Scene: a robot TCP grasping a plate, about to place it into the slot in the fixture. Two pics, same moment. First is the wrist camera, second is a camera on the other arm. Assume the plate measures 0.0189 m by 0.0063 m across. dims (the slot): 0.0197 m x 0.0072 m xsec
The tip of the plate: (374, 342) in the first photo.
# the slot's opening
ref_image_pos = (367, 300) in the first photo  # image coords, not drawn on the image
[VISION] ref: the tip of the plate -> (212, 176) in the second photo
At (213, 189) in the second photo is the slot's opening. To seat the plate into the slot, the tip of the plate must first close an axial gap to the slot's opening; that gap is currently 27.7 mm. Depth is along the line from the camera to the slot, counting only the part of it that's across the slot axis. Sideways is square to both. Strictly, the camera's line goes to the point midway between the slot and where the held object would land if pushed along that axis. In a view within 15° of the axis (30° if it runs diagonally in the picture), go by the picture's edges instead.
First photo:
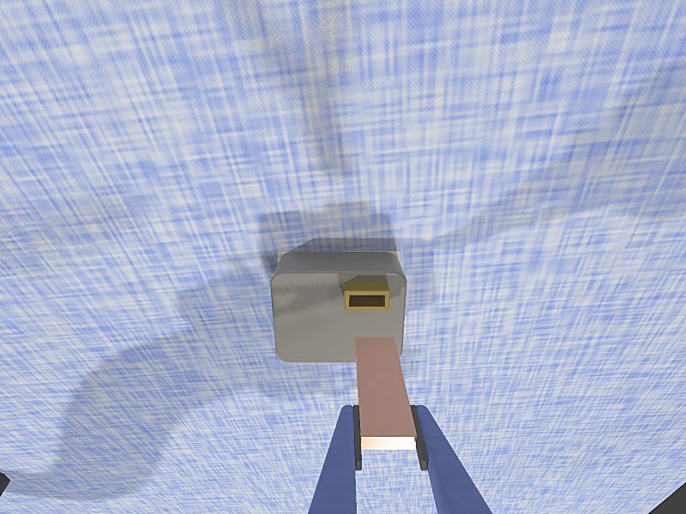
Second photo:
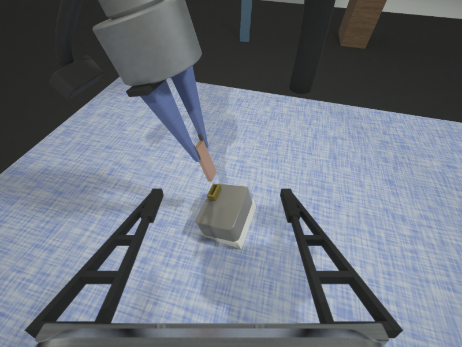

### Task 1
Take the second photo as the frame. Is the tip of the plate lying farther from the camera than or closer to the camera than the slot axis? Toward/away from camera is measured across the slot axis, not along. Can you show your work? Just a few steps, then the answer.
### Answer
The second photo: tip at (212, 176), slot at (213, 189)
The first photo: tip at (374, 342), slot at (367, 300)
Let g be the gap along the axis, d the offset away from the second photo's camera, and s the offset to the right in the second photo
s ≈ 7.5 mm
In the second photo it looks 17.2 mm out along the axis: 0.73 g + 0.69 d - 0.01 s = 17.2
In the first photo it looks 20.4 mm out along the axis: 0.46 g - 0.49 d + 0.74 s = 20.4
Solving: g = 27.7 mm, d = -4.3 mm
Final answer: closer

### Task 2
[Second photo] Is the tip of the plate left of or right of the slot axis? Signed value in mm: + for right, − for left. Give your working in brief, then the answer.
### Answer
Tip at (212, 176), slot at (213, 189)
Gap along the axis ≈ 27.7 mm
Pushed straight in, it lands at (218, 189)
Its miss has a component of 4.9 px right
Scale that way ≈ 0.65 px/mm
Offset = 4.9 / 0.65 = 7.5 mm
Final answer: +7.5

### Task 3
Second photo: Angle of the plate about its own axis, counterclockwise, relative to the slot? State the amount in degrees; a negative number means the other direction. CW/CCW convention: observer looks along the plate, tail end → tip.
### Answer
0

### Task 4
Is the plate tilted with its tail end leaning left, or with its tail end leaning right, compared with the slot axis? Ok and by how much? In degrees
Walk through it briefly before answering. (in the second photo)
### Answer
Tip at (212, 176)
50 mm back along its center line: (200, 150)
If it were straight, that would be at (200, 150)
The difference has a component of 0.3 px right
At about 0.77 px/mm, that's 0.3 / 0.77 = 0.4 mm
Its tail end leans asin(0.4 / 50) = 0° that way
Final answer: 0 degrees
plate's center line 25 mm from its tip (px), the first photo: (379, 376)
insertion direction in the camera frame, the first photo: [0.00, -0.36, 0.93]
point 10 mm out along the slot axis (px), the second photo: (211, 185)
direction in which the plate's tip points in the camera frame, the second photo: [0.25, 0.70, 0.67]
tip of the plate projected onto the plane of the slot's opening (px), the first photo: (370, 314)
